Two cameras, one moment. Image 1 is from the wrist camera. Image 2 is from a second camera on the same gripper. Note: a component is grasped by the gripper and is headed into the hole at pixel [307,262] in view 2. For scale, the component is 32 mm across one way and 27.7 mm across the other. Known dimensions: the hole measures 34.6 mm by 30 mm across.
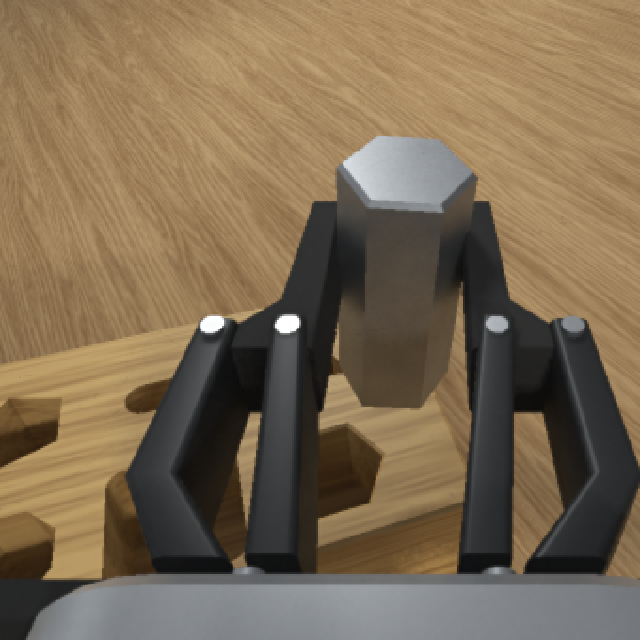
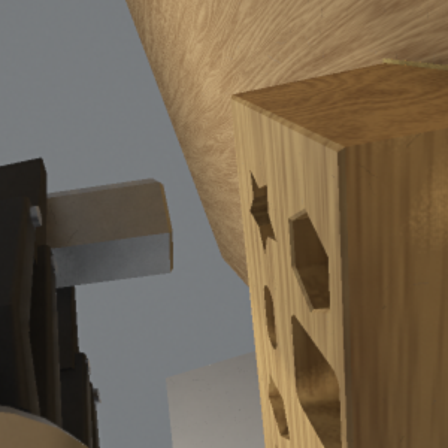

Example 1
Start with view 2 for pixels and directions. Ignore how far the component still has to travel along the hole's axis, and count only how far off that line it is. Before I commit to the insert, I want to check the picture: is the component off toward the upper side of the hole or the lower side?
It's off toward the upper side in the picture.
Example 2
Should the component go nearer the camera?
No
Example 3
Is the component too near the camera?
Yes
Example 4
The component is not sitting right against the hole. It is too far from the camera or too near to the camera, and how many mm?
Too near to the camera, by 9.6 mm.
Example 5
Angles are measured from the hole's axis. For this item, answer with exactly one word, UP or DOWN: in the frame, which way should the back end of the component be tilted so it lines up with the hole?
DOWN
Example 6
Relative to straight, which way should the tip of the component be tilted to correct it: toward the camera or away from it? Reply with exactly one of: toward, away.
toward
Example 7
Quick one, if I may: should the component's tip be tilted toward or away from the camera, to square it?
Toward
